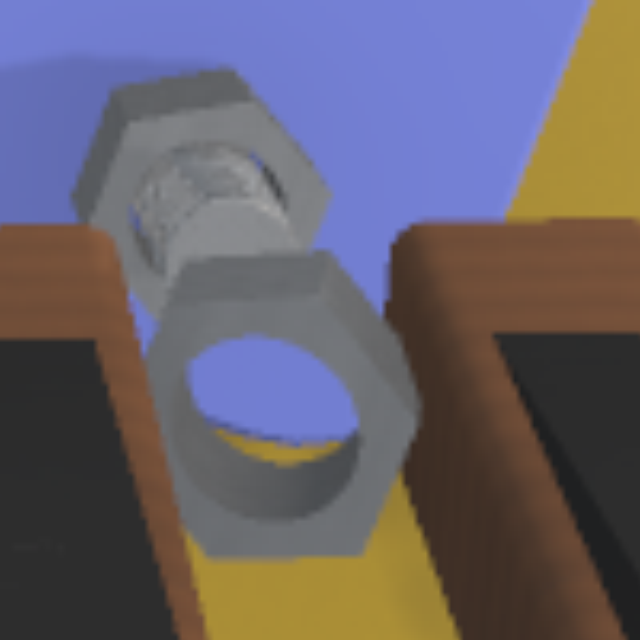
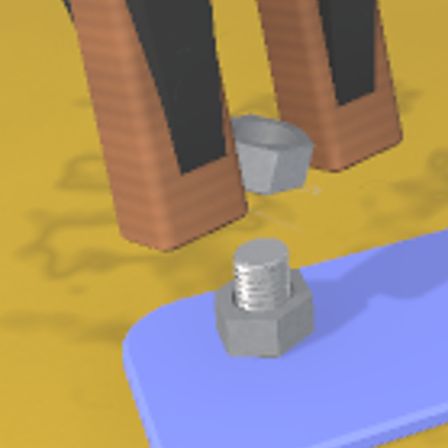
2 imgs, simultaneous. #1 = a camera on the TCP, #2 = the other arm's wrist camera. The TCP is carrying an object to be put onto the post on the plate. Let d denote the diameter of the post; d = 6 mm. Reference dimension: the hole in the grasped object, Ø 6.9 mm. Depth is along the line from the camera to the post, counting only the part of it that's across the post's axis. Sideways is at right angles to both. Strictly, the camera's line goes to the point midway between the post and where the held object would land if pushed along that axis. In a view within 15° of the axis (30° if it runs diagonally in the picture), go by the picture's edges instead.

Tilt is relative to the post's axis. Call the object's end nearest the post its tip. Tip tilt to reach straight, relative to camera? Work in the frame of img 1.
9° toward the camera.

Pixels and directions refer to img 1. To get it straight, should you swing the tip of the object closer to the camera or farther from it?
closer
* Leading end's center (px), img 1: [277, 375]
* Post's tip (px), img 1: [232, 264]
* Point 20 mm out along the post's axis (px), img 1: [342, 493]
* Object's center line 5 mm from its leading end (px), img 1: [264, 428]
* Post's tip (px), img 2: [261, 251]
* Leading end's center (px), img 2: [253, 176]
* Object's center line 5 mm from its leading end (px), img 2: [264, 133]
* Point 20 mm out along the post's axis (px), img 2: [252, 90]
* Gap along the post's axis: 9.3 mm
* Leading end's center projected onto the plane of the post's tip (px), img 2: [257, 249]
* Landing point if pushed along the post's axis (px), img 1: [231, 279]

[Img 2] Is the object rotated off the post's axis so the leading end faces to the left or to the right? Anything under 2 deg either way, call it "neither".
Left

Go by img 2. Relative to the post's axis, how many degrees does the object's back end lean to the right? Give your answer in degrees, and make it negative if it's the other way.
15

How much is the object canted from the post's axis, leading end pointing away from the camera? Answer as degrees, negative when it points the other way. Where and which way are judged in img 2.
-8
